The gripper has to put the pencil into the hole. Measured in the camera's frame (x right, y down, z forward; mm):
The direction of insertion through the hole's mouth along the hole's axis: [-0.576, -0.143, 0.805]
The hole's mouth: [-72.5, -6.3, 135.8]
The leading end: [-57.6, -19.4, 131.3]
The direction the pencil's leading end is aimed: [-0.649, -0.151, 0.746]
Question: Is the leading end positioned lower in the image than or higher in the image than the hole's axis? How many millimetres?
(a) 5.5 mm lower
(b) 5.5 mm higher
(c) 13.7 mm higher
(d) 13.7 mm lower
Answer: c
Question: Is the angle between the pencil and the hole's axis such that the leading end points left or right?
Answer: left
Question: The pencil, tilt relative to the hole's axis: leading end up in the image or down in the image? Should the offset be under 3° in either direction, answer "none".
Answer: none
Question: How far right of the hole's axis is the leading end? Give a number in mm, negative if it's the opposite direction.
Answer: 11.0
